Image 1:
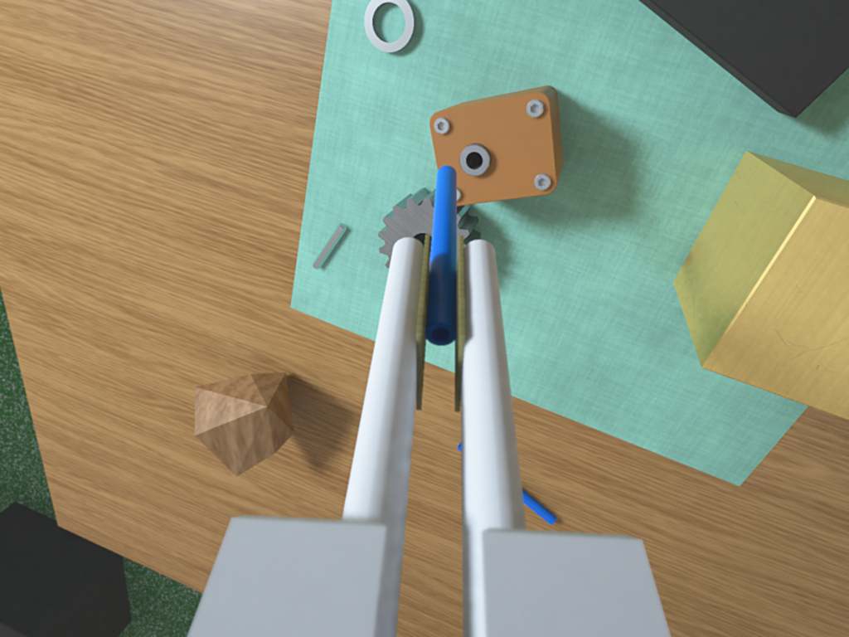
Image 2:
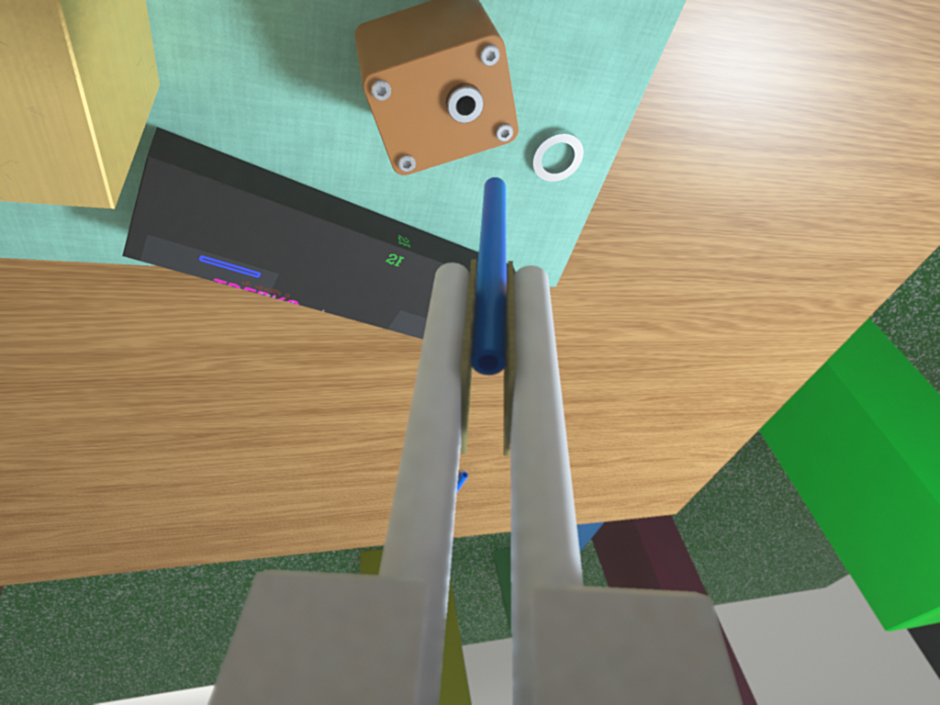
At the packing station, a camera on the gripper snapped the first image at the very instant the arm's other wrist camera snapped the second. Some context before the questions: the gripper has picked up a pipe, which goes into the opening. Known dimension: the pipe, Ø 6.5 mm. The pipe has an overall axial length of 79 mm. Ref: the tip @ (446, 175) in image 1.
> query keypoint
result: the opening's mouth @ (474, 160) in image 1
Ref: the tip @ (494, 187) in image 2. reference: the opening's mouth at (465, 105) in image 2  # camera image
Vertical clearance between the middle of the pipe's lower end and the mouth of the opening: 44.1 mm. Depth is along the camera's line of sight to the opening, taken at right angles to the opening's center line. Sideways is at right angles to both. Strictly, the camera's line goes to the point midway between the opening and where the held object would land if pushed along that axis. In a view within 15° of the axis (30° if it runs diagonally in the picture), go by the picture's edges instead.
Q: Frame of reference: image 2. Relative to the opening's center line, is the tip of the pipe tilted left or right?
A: right
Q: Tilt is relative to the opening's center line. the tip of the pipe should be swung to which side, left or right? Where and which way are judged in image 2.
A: left
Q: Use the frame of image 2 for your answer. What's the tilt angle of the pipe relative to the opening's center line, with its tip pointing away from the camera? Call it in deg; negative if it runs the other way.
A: 15
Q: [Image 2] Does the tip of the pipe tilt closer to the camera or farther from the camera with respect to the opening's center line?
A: farther
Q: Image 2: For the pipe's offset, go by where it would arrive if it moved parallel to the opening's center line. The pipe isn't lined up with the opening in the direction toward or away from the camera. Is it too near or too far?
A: Too far
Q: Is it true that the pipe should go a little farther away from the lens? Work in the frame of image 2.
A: No
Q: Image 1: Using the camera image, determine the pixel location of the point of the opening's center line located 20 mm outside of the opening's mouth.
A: (463, 170)
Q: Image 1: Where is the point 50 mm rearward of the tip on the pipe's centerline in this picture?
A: (443, 257)
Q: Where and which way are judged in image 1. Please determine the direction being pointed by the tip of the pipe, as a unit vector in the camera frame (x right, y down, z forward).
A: [0.05, -0.62, 0.78]
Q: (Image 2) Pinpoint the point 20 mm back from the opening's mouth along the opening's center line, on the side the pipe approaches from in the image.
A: (477, 135)
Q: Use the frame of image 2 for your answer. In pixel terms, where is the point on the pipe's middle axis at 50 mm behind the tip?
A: (491, 278)
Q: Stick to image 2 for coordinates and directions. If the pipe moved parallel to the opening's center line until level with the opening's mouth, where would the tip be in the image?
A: (466, 115)
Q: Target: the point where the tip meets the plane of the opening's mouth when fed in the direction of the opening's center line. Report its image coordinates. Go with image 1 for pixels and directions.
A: (474, 152)
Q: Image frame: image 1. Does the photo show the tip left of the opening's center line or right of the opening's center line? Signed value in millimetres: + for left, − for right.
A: 0.0
